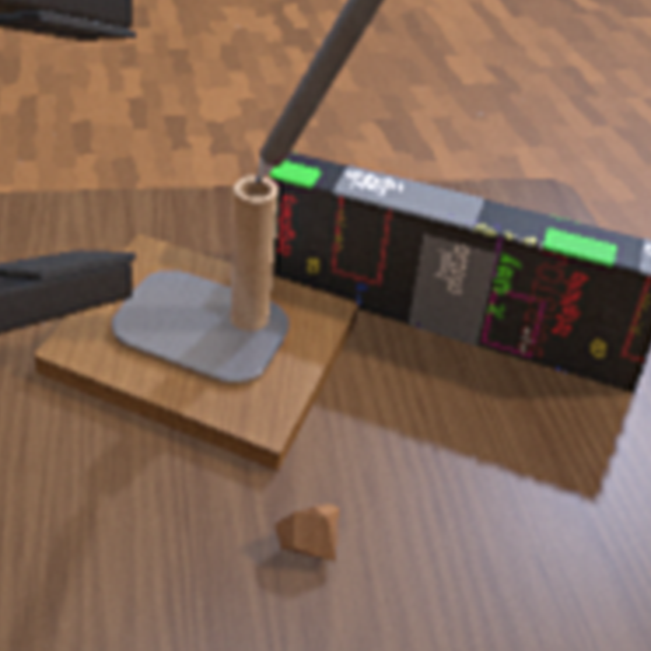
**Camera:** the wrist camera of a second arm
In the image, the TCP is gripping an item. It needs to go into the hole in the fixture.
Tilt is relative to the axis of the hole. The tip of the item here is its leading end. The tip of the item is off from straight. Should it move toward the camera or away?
toward

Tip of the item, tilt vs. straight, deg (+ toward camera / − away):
-11°

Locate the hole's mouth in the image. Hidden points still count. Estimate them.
(255,188)

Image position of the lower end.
(257,181)

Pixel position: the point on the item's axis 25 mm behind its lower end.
(290,125)

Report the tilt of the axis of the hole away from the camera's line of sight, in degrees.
55

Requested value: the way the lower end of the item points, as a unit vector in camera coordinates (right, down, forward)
[-0.30, 0.66, 0.69]

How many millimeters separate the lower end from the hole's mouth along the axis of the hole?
3 mm

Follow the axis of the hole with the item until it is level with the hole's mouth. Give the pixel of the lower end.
(256,190)
